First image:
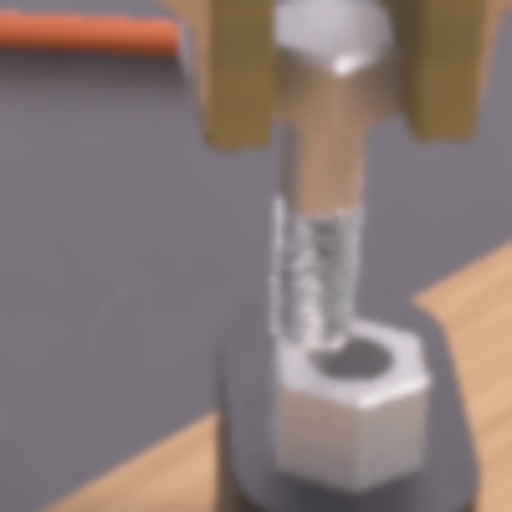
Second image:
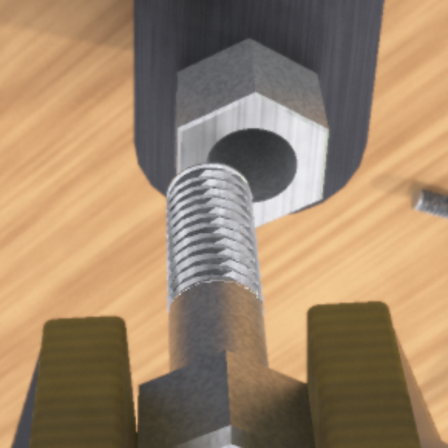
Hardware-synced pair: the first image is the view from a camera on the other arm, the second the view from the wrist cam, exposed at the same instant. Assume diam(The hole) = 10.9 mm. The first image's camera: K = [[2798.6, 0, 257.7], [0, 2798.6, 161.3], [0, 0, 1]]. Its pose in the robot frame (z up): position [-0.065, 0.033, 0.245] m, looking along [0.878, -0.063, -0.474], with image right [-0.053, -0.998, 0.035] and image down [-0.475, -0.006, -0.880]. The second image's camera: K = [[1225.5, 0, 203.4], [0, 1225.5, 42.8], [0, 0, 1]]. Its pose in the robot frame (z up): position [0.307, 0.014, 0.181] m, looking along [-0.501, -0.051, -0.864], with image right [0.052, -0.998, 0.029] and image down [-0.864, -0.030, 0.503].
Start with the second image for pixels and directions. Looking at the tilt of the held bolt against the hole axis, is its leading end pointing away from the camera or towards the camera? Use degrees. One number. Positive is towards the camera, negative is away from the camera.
3

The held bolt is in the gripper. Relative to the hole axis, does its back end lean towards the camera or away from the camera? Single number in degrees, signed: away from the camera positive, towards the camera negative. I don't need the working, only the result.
3

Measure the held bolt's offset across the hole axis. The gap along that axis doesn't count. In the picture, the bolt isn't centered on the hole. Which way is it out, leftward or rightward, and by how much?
Leftward, 5 mm

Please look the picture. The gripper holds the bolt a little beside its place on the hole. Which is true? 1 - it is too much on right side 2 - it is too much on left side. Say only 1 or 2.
2

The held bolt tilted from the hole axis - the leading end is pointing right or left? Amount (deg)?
0 deg
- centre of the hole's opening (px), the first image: (351, 358)
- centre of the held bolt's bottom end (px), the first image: (311, 329)
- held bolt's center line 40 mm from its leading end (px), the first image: (330, 37)
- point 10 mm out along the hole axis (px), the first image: (355, 287)
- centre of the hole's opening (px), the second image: (251, 166)
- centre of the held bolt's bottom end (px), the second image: (208, 193)
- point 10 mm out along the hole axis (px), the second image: (257, 219)
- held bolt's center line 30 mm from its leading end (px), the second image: (220, 399)
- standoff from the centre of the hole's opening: 5 mm
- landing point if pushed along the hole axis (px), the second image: (207, 170)
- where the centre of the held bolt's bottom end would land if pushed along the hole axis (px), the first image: (309, 361)
